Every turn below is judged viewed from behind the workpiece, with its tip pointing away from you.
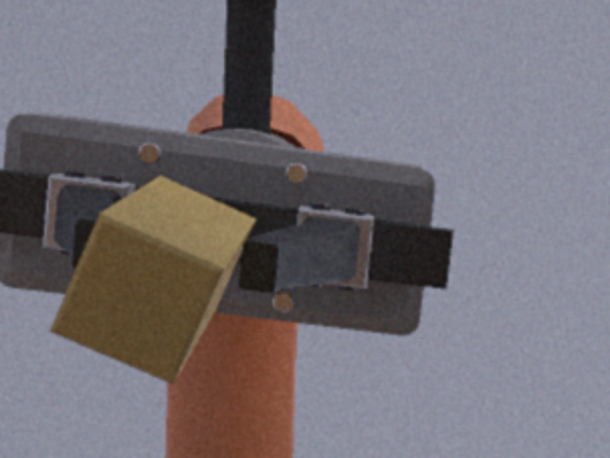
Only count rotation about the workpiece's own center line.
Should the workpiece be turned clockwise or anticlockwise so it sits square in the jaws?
clockwise
